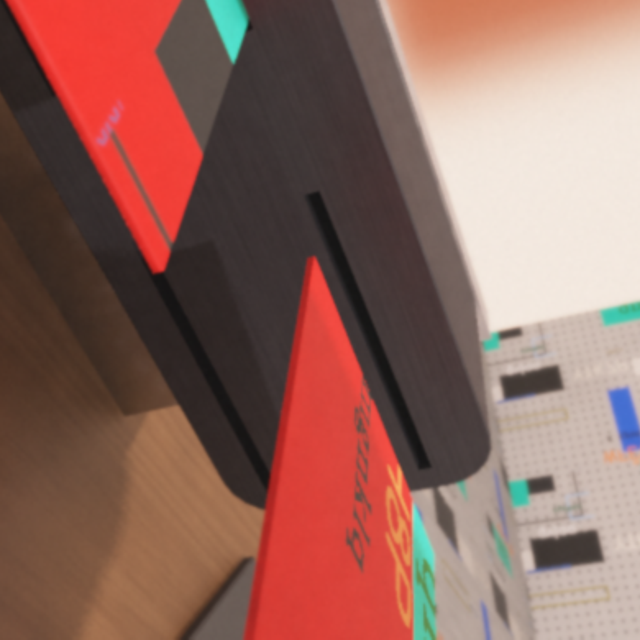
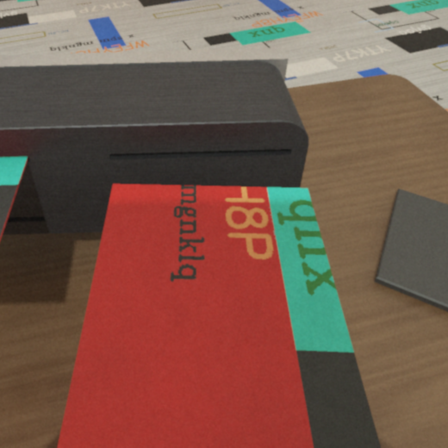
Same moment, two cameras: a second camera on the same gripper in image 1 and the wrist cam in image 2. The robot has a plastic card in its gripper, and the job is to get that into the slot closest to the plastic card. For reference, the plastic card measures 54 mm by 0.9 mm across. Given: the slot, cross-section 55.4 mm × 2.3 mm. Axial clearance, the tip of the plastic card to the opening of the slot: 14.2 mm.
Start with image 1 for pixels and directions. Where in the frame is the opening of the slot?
(373, 343)

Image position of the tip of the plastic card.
(376, 416)

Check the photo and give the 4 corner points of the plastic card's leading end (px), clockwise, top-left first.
(311, 266), (318, 264), (431, 545), (425, 546)

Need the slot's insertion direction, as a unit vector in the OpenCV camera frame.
[0.12, -0.56, 0.82]

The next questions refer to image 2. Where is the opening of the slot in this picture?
(200, 154)

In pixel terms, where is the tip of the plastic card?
(209, 186)

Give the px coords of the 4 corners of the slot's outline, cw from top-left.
(109, 154), (291, 148), (290, 154), (110, 159)

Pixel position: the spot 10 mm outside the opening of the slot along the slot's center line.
(203, 176)

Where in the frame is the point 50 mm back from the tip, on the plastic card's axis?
(215, 369)

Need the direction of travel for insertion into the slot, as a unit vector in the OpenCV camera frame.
[-0.02, -0.58, 0.81]

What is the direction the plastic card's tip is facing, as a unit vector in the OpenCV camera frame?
[0.05, -0.57, 0.82]

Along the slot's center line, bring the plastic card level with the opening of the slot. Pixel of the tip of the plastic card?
(204, 153)

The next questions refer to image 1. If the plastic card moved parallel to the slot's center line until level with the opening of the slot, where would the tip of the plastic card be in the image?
(377, 349)

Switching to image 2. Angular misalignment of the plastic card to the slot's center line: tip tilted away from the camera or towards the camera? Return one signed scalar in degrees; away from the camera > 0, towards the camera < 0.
+1

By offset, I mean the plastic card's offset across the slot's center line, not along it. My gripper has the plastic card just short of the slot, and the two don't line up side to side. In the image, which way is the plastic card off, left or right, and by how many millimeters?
Right, 1.3 mm

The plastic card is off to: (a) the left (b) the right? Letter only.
b

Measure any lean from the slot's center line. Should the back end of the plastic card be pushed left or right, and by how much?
Right, 4°

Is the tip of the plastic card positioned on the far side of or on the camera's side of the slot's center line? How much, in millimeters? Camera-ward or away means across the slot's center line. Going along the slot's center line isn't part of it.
0.0 mm

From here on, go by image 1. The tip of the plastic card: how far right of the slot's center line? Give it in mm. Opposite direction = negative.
+0.6
